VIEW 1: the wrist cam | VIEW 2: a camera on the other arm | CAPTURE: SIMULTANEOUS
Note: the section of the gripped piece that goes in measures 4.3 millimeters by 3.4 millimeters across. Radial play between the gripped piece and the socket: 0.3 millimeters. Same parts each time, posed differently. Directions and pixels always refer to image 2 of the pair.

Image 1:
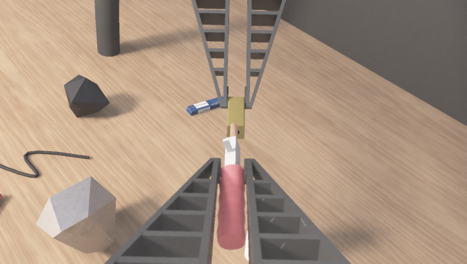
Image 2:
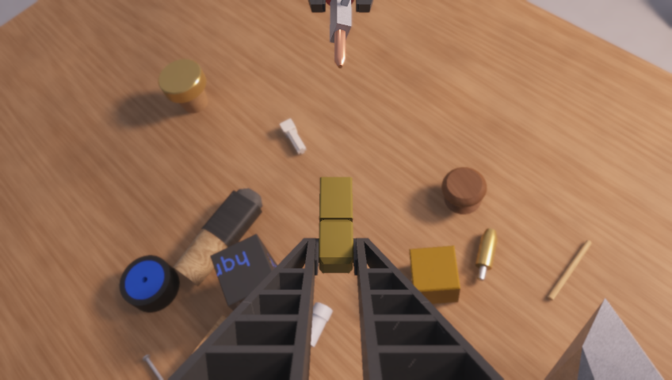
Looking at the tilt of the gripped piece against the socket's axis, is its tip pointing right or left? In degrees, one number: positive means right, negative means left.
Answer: 0
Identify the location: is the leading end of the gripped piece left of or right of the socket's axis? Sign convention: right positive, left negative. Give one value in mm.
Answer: 1.7
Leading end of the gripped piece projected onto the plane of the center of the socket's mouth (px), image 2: [341, 132]
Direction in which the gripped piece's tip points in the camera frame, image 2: [0.00, 0.86, -0.50]

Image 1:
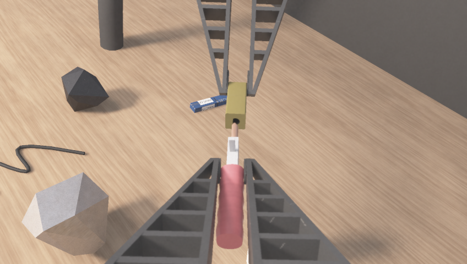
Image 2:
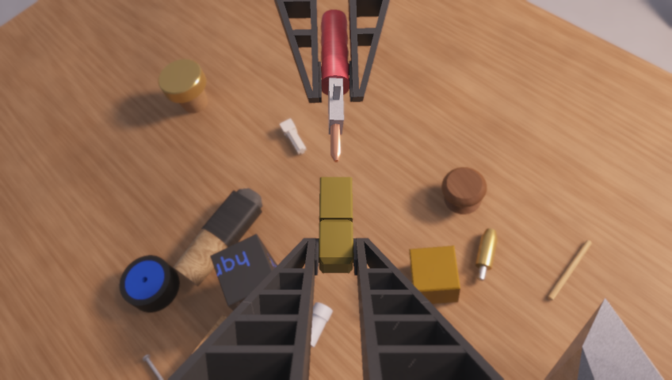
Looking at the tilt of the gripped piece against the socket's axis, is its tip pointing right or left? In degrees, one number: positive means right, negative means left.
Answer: 1
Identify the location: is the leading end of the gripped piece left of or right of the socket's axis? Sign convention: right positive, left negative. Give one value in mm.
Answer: 0.2
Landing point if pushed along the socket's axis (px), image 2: [336, 178]
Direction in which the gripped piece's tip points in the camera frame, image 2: [0.02, 0.86, -0.50]

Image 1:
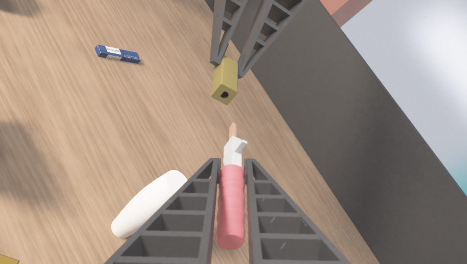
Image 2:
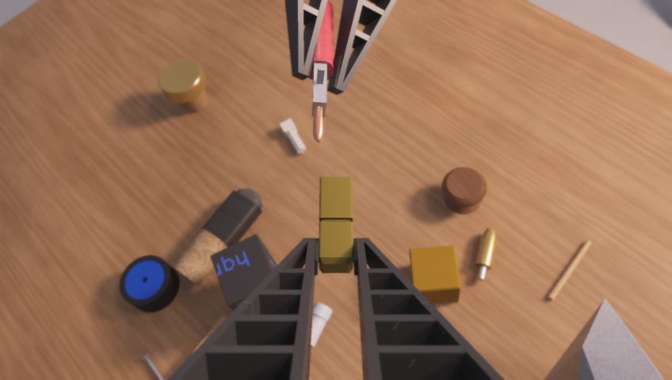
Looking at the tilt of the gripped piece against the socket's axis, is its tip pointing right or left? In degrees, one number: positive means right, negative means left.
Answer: 0
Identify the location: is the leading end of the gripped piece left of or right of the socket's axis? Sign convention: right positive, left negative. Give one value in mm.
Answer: -6.7
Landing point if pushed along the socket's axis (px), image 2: [317, 186]
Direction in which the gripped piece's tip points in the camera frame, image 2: [0.00, 0.86, -0.50]

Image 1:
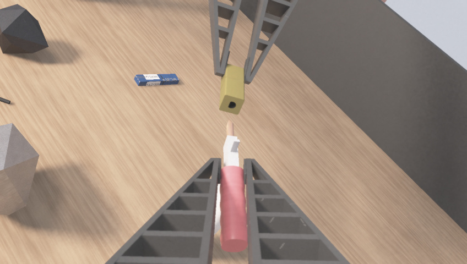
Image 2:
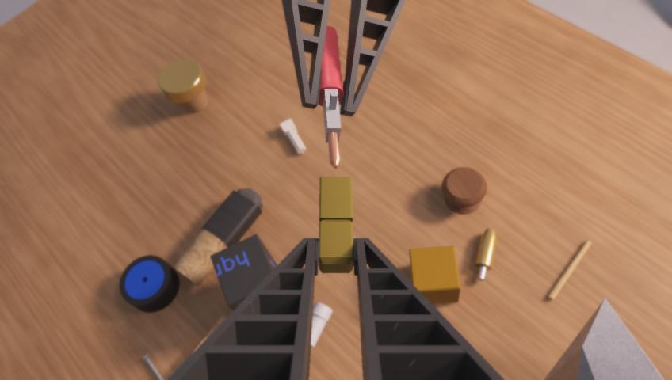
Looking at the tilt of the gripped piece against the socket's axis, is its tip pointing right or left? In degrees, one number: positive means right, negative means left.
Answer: 4
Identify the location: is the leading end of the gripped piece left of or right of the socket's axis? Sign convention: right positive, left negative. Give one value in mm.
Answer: 0.0
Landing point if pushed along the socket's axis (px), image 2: [335, 189]
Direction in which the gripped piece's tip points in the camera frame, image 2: [0.07, 0.84, -0.54]

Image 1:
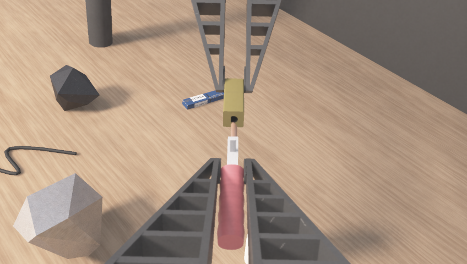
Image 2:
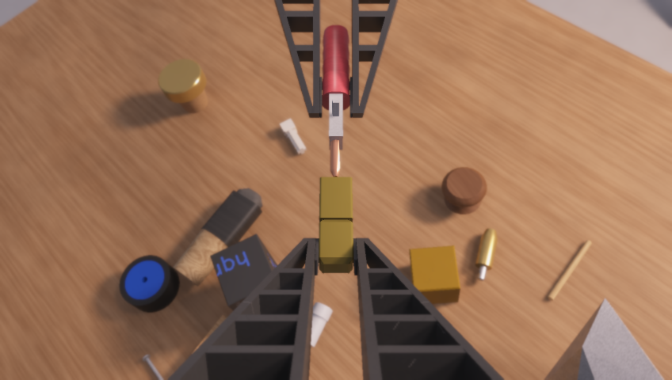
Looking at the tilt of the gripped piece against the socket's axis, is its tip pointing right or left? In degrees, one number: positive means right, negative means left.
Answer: 0
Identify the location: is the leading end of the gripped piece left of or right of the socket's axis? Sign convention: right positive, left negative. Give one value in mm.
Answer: 0.0
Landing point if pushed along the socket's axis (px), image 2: [335, 185]
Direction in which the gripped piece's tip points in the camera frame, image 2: [0.00, 0.86, -0.50]
